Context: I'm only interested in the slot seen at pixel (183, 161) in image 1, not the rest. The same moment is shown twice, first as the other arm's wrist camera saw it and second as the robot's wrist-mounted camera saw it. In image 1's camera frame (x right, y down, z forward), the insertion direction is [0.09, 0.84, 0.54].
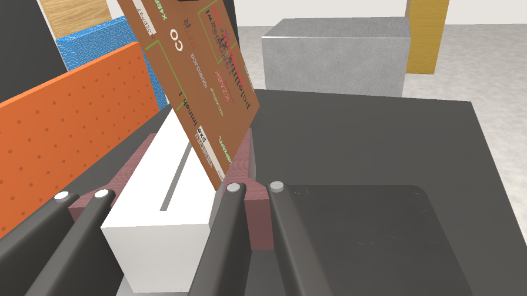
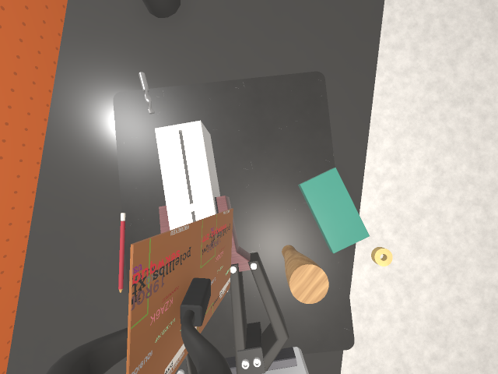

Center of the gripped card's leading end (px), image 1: (241, 141)
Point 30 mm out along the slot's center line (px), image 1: (164, 91)
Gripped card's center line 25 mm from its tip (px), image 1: (216, 81)
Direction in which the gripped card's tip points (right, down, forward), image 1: [0.30, 0.80, 0.52]
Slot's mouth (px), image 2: (198, 249)
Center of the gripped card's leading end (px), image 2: (231, 247)
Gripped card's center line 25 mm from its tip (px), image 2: (217, 261)
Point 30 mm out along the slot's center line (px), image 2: (184, 263)
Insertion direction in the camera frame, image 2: [0.01, 0.04, 1.00]
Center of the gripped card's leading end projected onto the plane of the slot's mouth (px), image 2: (232, 244)
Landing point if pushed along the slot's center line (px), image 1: (244, 159)
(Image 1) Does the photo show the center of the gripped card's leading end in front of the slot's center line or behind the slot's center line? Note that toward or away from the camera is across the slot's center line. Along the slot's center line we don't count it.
In front
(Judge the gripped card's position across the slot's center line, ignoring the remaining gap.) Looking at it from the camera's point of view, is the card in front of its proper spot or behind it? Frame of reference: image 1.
front
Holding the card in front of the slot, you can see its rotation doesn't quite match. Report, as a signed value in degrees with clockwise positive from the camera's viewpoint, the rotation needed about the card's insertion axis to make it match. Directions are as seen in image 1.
-12 degrees
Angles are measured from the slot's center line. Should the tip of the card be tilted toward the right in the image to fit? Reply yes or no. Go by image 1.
no
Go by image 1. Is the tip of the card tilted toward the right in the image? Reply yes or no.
yes
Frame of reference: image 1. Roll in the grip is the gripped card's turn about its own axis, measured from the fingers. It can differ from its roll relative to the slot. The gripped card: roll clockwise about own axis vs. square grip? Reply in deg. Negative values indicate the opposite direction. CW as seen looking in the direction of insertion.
0
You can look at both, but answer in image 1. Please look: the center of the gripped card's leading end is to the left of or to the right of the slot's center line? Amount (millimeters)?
Right, 23.4 mm
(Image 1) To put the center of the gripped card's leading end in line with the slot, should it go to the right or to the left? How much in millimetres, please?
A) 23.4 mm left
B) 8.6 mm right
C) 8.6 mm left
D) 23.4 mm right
A
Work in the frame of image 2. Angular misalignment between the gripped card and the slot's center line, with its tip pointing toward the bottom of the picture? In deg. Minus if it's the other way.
-3
